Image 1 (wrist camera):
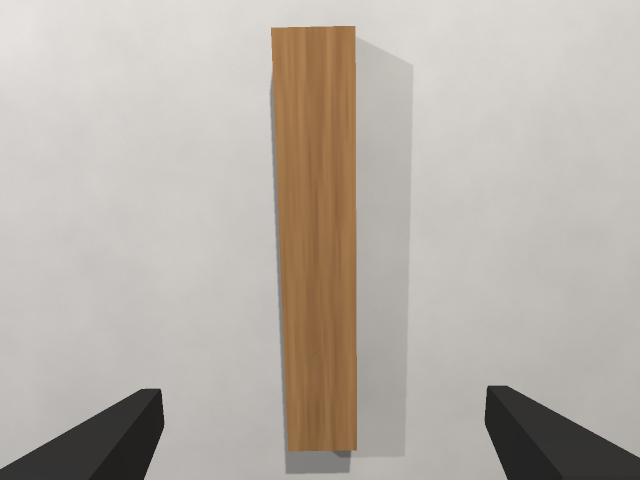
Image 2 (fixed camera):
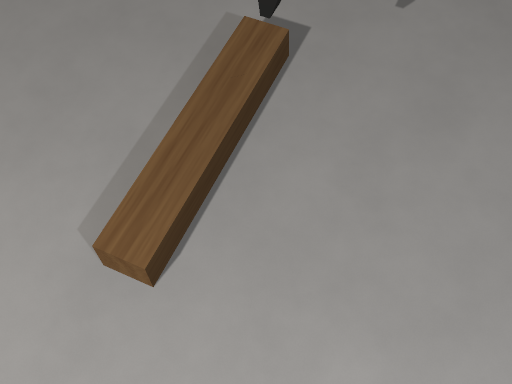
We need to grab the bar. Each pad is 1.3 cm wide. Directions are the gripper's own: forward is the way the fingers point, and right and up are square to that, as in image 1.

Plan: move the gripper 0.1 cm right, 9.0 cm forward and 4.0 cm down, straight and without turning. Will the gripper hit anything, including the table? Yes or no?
No
